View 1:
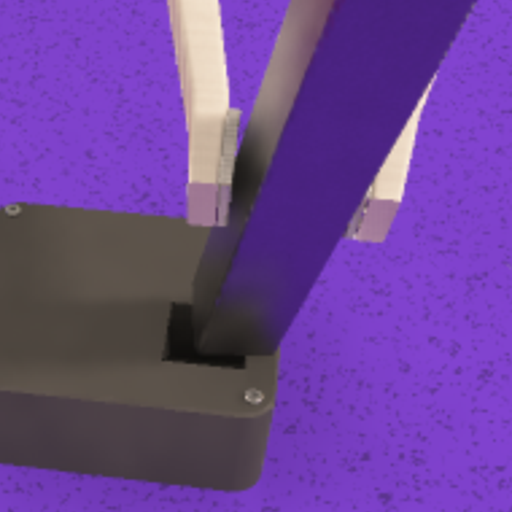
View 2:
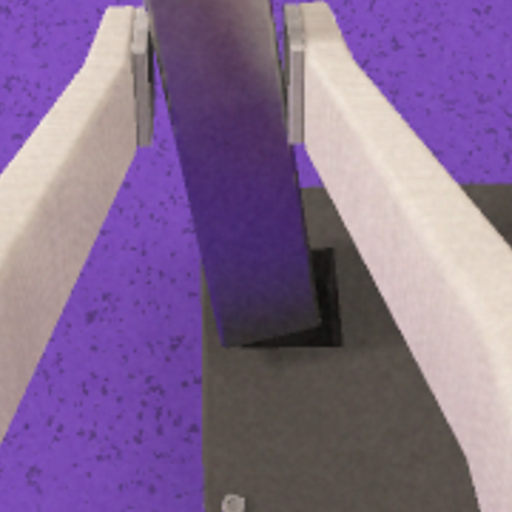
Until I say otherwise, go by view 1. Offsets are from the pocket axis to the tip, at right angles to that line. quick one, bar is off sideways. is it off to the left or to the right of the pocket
to the right
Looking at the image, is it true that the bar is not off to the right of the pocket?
No
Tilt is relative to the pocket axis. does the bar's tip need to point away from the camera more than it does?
no
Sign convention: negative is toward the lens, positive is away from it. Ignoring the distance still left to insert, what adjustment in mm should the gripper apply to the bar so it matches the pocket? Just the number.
-2.0
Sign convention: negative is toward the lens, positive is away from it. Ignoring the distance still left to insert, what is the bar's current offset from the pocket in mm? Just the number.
2.0
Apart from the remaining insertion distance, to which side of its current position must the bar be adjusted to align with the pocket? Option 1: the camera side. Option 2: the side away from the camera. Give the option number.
1
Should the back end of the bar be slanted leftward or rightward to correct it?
It should be slanted leftward.
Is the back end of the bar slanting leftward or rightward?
It slants rightward.
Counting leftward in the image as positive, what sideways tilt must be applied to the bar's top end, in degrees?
8°
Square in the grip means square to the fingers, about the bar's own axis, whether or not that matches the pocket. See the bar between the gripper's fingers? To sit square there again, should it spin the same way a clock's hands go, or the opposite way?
It should spin the same way as a clock's hands, by 9°.
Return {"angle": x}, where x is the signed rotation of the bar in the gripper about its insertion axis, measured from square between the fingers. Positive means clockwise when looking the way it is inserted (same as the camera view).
{"angle": -9}
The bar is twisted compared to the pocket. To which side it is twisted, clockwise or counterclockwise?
Counterclockwise
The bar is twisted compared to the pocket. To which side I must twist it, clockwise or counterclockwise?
Clockwise
